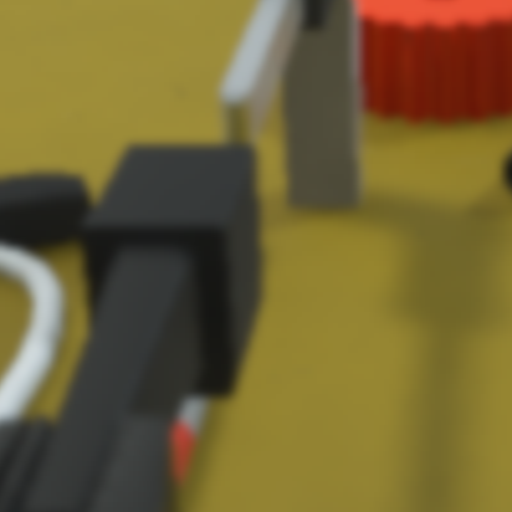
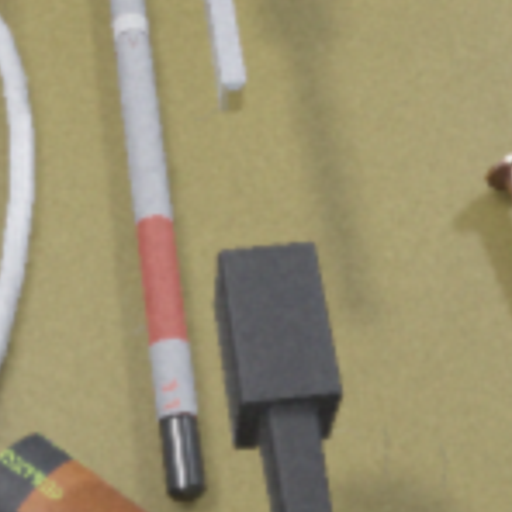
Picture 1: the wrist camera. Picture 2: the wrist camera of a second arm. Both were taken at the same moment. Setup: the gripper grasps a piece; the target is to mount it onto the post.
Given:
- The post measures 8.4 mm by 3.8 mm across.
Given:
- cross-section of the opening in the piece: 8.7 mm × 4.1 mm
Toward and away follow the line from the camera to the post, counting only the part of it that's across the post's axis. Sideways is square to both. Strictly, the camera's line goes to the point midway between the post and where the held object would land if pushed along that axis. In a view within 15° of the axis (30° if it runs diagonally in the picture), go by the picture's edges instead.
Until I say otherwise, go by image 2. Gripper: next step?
It's lined up and straight, so slide it straight on.
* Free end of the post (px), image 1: (235, 125)
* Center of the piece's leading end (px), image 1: (196, 222)
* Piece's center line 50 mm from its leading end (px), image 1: (110, 433)
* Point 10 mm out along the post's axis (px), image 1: (224, 152)
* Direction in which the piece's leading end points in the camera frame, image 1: [0.00, -0.37, 0.93]
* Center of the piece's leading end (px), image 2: (262, 274)
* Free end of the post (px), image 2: (233, 100)
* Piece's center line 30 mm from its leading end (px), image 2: (292, 457)
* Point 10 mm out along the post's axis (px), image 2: (241, 150)
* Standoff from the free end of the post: 33 mm
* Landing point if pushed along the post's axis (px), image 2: (233, 100)
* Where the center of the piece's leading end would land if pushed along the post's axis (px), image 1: (235, 125)
